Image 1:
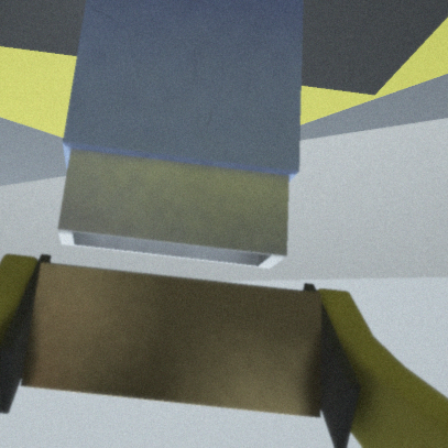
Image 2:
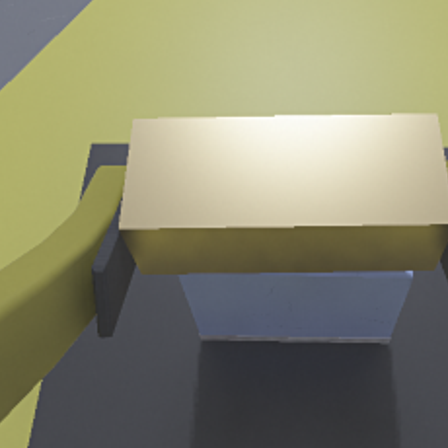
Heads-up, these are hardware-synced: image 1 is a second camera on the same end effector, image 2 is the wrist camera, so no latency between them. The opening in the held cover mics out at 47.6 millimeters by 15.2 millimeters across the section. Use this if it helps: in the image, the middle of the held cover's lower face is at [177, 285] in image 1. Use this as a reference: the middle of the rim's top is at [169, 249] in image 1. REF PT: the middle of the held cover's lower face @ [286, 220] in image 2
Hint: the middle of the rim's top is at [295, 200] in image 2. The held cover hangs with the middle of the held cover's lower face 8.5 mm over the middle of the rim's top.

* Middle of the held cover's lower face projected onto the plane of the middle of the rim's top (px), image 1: [181, 242]
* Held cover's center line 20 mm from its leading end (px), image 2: [285, 172]
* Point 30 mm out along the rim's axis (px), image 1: [155, 400]
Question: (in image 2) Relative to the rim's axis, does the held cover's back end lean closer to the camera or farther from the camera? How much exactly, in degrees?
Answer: Closer, 1°
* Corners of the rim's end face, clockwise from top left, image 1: [57, 229], [287, 256], [269, 268], [61, 244]
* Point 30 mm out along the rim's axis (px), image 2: [295, 124]
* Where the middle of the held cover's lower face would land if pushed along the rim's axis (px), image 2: [287, 238]
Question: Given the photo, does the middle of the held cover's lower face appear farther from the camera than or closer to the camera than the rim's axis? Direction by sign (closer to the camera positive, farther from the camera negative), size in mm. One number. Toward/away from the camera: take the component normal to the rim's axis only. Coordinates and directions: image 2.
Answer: 8
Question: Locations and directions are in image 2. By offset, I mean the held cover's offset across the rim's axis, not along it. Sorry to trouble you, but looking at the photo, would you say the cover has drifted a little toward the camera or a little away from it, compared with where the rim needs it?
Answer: toward
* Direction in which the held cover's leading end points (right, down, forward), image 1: [0.10, -0.92, 0.38]
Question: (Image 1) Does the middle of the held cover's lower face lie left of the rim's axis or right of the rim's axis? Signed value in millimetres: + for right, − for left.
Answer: 2
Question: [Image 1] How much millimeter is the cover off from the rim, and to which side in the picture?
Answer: 2 mm to the right
